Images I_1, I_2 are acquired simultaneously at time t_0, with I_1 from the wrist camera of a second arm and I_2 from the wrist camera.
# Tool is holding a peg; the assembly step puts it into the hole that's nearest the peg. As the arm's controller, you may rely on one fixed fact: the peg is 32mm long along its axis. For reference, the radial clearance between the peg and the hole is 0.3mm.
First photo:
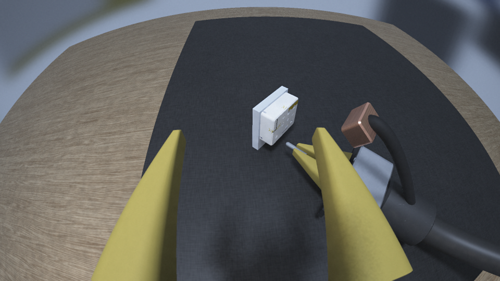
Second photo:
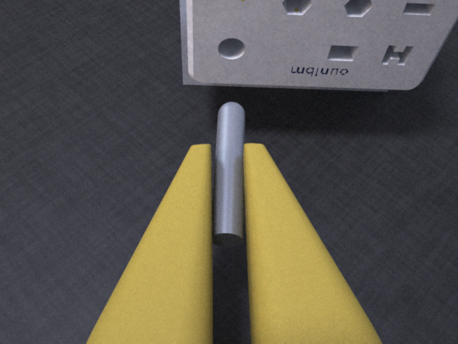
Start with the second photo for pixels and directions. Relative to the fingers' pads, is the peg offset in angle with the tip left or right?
right
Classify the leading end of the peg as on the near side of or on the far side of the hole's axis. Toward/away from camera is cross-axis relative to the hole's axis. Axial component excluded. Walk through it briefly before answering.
The second photo: tip at (232,105), hole at (231,48)
The first photo: tip at (286,143), hole at (276,136)
Let g be the gap along the axis, d the offset away from the second photo's camera, and s the offset to the right in the second photo
s ≈ 0.0 mm
In the second photo it looks 12.0 mm out along the axis: 0.67 g + 0.74 d = 12.0
In the first photo it looks 15.8 mm out along the axis: 0.95 g + 0.27 d + 0.18 s = 15.8
Solving: g = 16.2 mm, d = 1.6 mm
Answer: far side
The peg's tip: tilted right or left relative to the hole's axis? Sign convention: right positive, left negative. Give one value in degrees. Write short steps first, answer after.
Tip at (232,105)
30 mm back along its center line: (226,228)
If it were straight, that would be at (233,228)
The difference has a component of 6.2 px left
At about 5.41 px/mm, that's 6.2 / 5.41 = 1.1 mm
Its rear end leans asin(1.1 / 30) = 2° that way, so its tip points right
Answer: 2
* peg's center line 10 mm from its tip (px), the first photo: (292,146)
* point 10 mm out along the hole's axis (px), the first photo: (282,140)
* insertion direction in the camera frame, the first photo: [-0.77, -0.48, 0.42]
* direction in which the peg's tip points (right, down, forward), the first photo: [-0.74, -0.51, 0.44]
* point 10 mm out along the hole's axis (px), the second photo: (231,79)
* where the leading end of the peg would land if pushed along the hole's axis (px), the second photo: (231,54)
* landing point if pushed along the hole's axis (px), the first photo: (276,137)
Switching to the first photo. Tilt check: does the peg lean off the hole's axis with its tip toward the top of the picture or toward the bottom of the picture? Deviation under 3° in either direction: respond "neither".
neither
